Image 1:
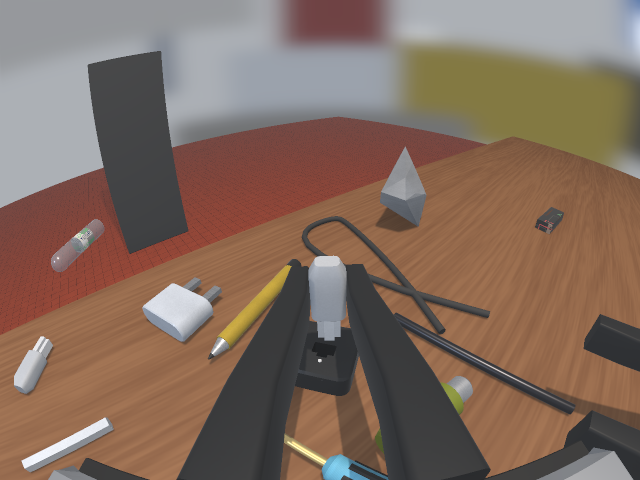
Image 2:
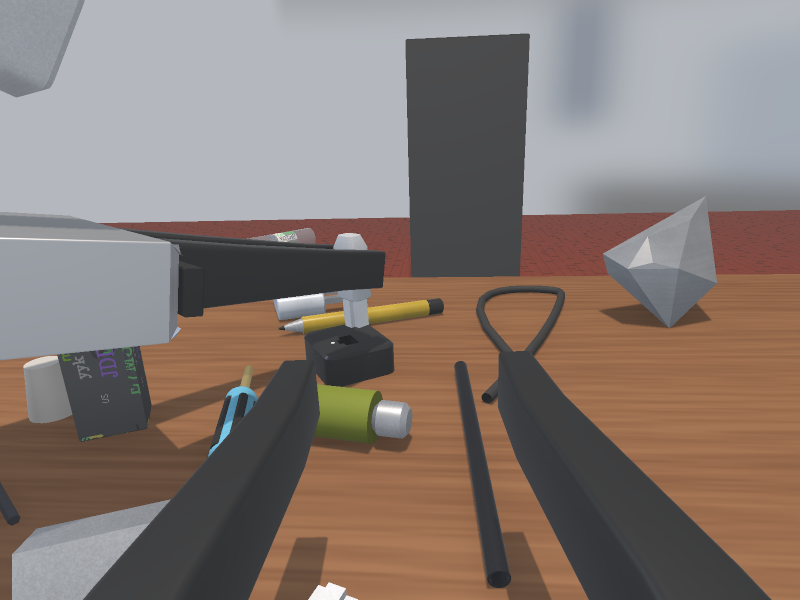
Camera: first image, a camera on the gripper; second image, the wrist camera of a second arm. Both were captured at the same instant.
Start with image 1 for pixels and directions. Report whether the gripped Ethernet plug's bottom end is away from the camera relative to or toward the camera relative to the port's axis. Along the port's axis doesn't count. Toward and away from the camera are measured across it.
Away
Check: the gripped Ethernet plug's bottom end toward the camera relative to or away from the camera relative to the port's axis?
Away
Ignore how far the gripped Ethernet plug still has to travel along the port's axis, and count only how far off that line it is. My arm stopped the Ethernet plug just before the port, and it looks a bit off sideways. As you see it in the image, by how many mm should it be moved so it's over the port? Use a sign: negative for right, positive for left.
+3 mm
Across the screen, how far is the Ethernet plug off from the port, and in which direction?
3 mm to the right
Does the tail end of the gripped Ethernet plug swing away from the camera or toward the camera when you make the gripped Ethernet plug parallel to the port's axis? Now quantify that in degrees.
1° away
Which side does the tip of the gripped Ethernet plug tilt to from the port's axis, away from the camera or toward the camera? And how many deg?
1° away
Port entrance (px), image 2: (348, 340)
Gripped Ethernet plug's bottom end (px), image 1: (329, 332)
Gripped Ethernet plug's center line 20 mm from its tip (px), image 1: (328, 306)
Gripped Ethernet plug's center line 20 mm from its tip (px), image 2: (353, 287)
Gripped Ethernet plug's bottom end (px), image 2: (356, 324)
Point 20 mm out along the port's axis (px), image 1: (323, 323)
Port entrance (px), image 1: (324, 348)
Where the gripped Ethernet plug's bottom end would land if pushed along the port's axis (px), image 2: (357, 339)
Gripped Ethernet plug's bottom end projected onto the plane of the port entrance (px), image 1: (329, 343)
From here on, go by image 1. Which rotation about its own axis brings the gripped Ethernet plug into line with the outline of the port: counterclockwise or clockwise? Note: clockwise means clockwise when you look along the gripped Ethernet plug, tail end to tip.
Clockwise
